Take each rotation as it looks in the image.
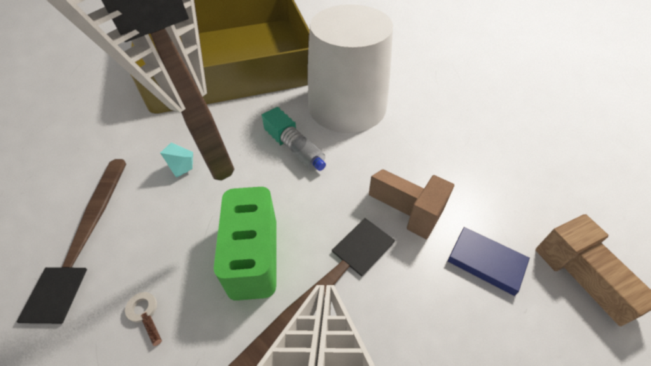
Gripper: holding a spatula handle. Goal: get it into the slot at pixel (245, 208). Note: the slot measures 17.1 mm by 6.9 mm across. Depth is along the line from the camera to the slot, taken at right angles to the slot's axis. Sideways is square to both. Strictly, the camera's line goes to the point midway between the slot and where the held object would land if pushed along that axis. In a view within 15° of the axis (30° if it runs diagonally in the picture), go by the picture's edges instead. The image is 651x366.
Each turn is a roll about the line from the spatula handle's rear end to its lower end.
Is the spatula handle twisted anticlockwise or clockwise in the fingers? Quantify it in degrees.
clockwise, 22°
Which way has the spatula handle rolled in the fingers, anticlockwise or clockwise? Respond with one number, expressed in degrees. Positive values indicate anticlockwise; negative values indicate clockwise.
-22
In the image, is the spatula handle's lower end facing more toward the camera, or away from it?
away
